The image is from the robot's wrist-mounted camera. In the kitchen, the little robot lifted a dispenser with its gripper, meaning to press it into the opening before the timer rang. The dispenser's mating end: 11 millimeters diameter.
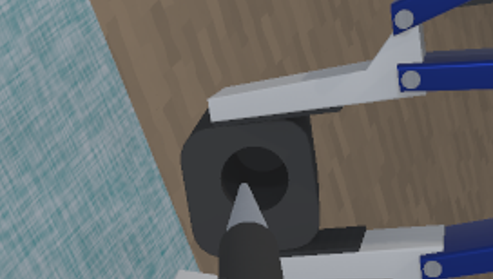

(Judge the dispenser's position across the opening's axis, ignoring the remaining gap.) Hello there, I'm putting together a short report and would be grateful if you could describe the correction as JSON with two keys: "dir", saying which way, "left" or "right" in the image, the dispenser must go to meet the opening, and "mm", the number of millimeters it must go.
{"dir": "right", "mm": 2}

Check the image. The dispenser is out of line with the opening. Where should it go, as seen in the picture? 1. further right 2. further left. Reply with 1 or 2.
1

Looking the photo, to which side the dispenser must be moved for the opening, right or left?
Right

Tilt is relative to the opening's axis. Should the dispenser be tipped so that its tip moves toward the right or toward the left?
Its tip should move toward the right.

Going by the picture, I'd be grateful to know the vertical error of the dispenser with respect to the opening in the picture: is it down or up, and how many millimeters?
Up, 2 mm

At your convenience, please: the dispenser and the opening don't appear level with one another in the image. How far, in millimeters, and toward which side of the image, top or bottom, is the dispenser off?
Toward the top, 2 mm
